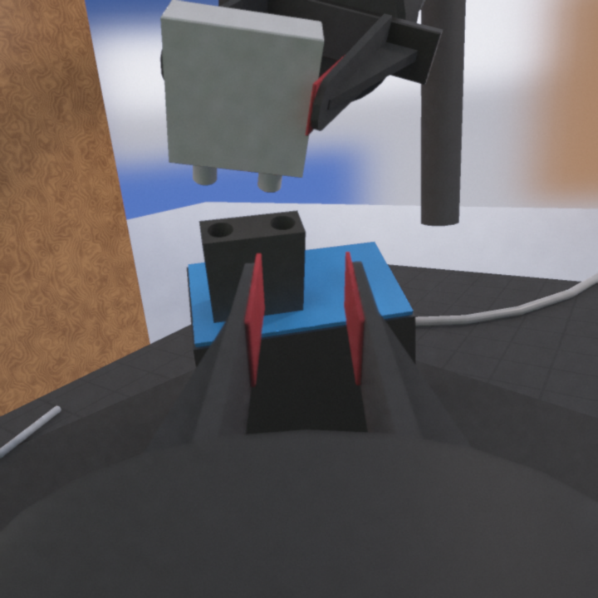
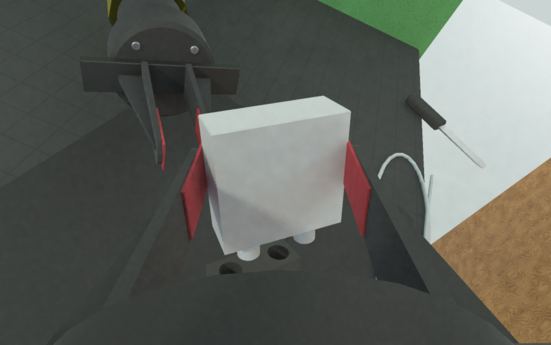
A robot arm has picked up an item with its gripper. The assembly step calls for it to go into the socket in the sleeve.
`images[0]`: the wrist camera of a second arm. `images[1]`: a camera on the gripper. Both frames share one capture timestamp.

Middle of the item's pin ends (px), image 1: [237, 183]
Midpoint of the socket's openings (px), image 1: [251, 226]
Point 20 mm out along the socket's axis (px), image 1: [248, 176]
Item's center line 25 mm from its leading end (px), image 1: [240, 115]
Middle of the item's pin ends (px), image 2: [277, 245]
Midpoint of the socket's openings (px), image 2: [255, 260]
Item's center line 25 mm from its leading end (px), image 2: [276, 189]
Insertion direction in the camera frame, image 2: [-0.10, 0.88, 0.47]
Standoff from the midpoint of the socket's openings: 13.0 mm
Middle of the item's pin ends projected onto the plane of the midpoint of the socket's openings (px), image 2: [273, 271]
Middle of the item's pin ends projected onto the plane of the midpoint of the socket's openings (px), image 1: [239, 214]

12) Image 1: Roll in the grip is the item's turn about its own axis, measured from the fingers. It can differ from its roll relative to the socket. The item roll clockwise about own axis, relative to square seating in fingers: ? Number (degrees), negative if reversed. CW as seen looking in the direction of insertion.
-22

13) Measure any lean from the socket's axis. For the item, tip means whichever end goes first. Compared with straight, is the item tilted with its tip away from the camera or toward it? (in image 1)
It's tilted with its tip away from the camera.

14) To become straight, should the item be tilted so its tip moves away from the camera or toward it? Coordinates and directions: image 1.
It should be tilted so its tip moves toward the camera.

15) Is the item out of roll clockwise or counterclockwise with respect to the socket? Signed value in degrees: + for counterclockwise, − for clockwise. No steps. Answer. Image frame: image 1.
-12

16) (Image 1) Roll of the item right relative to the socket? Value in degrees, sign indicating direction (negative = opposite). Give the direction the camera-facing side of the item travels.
-12

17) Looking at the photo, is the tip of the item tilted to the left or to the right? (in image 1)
To the left.

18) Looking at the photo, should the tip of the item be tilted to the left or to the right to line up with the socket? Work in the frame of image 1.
To the right.

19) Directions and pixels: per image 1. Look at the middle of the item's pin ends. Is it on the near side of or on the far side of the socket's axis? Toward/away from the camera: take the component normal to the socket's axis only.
Far side

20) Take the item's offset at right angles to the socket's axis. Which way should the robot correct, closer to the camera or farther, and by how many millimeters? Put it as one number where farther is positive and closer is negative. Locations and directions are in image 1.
-8.0 mm
